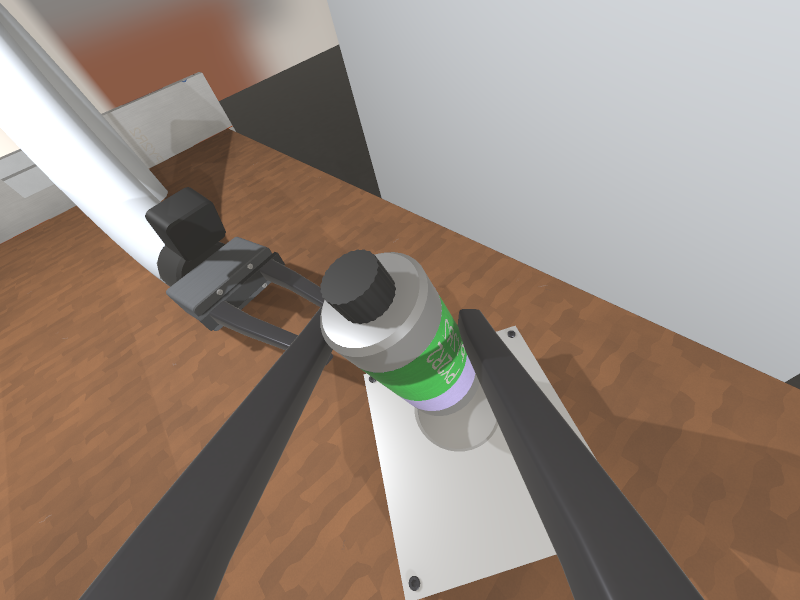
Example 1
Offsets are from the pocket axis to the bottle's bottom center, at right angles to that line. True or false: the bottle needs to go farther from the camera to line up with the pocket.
False
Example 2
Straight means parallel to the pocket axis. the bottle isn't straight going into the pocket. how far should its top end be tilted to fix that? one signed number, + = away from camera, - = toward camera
+3°
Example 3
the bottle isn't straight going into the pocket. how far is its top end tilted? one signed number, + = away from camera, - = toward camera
-3°
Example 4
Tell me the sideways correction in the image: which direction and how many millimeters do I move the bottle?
Right, 4.7 mm
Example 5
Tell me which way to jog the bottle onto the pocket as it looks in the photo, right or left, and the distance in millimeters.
Right, 4.7 millimeters
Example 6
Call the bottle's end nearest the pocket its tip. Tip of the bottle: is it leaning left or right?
Right.
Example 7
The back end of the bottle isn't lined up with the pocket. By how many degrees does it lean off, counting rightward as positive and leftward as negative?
-13°
